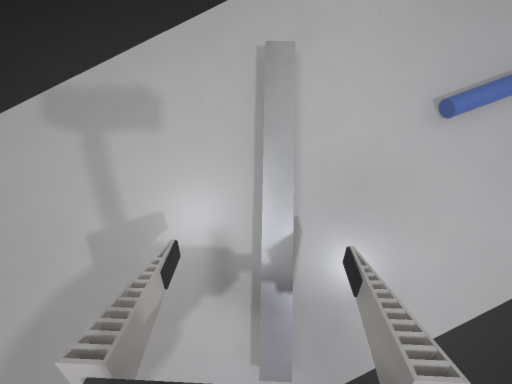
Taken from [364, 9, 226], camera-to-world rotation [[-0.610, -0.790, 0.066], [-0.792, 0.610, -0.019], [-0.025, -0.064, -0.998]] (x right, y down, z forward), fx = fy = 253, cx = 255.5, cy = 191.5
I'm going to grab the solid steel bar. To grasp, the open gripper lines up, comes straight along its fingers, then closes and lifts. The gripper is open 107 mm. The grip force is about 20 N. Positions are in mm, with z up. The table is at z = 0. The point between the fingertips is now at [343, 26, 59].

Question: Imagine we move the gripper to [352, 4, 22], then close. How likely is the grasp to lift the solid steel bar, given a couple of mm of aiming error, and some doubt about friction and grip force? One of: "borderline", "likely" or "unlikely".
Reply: unlikely
